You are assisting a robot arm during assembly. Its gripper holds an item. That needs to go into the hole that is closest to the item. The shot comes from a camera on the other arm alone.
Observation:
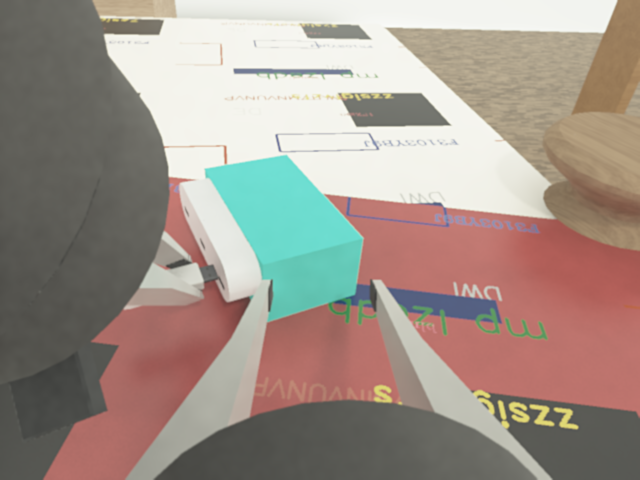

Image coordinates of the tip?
[215, 271]
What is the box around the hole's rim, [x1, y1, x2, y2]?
[218, 275, 224, 290]
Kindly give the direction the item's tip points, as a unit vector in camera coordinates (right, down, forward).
[0.89, -0.23, 0.39]
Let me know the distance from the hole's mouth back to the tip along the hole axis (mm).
1.5
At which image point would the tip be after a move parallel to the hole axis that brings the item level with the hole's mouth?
[219, 270]
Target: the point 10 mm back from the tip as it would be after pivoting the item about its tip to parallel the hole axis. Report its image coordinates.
[193, 277]
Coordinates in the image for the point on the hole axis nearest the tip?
[218, 284]
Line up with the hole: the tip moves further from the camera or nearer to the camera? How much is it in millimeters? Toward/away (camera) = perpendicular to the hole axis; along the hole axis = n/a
Unclear from this view: probably between 3.0 mm nearer and 7.0 mm further. I'd look again from closer, or from another side.
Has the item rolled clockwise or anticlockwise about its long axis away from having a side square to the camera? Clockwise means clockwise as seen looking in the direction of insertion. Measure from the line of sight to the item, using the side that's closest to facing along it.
anticlockwise
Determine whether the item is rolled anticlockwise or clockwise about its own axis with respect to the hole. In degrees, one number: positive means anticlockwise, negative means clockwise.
-14
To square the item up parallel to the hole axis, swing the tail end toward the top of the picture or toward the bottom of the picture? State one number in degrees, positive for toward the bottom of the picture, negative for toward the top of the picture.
0
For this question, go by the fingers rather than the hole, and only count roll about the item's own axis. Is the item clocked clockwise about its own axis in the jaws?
no
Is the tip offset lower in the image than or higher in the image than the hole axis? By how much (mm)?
5.6 mm higher
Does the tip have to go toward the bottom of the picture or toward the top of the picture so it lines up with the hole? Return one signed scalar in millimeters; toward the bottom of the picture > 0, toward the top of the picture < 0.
+5.6
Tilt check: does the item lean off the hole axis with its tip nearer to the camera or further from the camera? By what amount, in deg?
0°
